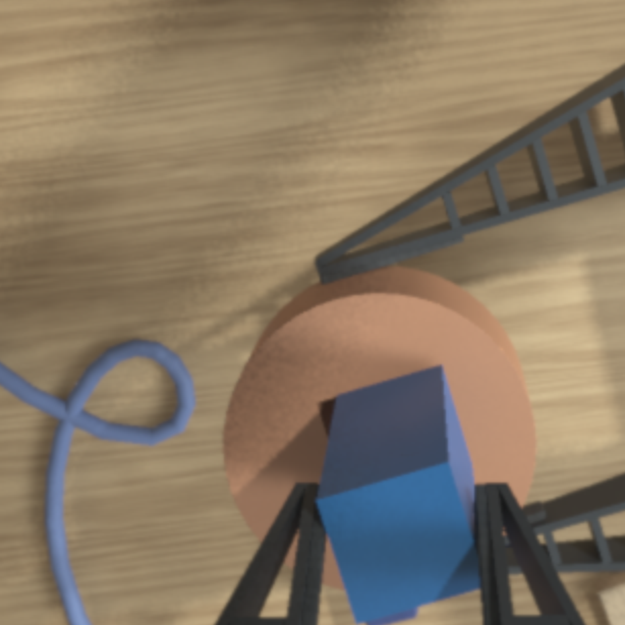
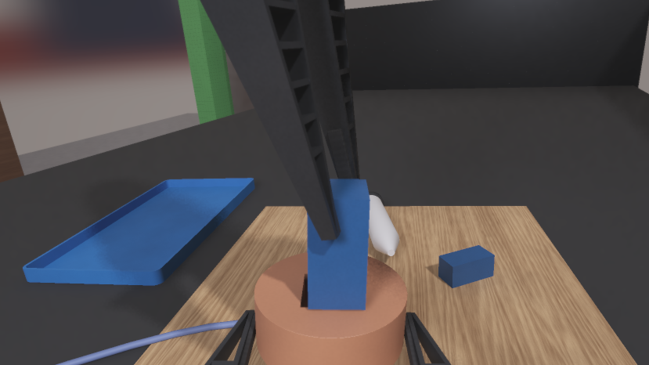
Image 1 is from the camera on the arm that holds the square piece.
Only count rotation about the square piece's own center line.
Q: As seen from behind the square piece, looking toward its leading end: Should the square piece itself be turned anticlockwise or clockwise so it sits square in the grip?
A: clockwise
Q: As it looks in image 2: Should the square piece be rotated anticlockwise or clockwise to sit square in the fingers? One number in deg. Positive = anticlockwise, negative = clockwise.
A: -17
